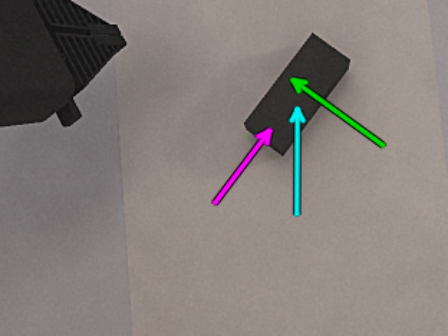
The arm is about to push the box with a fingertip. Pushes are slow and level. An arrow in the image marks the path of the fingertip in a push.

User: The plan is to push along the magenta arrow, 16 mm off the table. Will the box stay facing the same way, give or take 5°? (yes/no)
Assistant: yes
